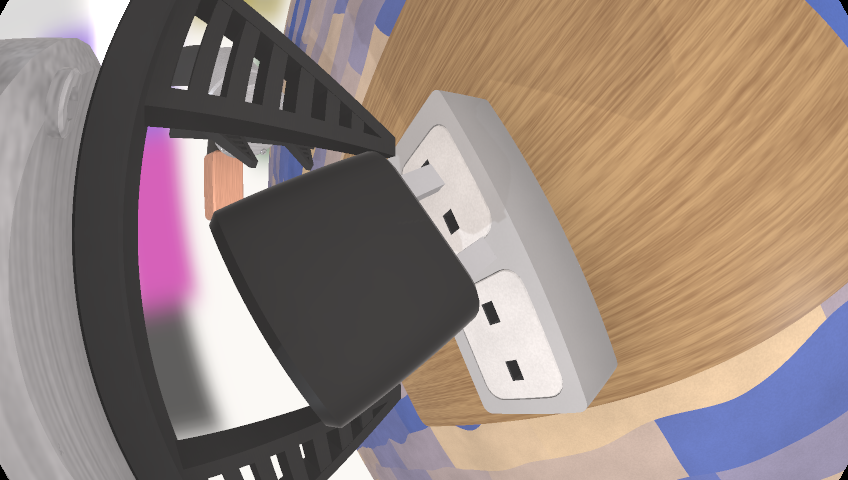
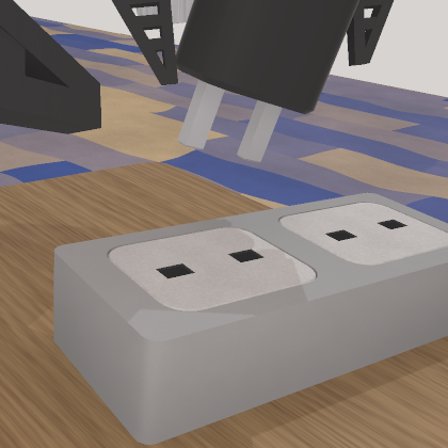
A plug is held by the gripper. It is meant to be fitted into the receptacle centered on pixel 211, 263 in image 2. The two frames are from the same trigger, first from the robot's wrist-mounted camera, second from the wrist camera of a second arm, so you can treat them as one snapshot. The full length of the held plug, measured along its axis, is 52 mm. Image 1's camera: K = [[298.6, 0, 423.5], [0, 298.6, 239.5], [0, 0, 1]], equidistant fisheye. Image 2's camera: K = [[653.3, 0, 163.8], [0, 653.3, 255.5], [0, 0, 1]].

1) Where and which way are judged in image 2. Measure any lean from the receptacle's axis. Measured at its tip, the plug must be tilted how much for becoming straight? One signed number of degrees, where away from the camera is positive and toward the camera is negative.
+7°
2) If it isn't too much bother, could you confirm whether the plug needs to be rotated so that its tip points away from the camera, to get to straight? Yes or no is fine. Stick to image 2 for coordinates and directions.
Yes
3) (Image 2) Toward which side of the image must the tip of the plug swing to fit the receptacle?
Right
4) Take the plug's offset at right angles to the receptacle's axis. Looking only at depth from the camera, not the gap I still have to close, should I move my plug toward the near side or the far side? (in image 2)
Toward the near side.
